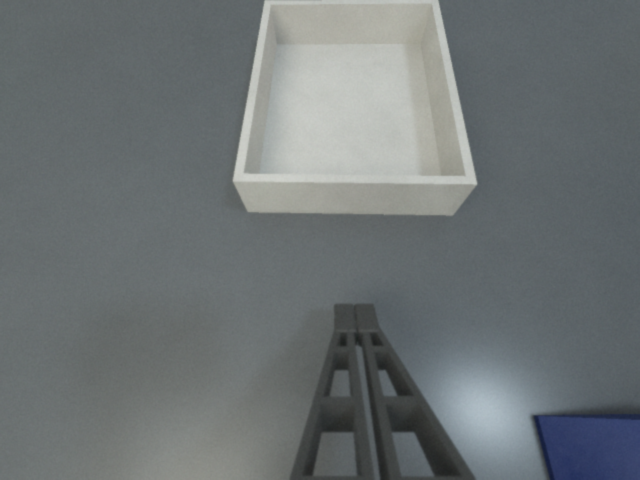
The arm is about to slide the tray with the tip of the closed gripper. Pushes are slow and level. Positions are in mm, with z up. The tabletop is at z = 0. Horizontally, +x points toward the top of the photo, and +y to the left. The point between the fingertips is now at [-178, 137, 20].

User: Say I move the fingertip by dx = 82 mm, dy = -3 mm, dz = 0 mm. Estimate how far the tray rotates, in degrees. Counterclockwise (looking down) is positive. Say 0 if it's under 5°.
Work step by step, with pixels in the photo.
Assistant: The push goes from [353, 310] to [351, 141].
In the photo, it goes mostly up.
The center of mass is at [349, 105]. Projected to the push's height, it's at [350, 88].
The push's line passes through the center of mass.
Pushing up, through the center of mass, slides it with almost no turn.
Answer: 0

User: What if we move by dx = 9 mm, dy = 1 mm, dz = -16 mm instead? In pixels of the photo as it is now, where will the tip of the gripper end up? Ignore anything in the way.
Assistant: [348, 298]
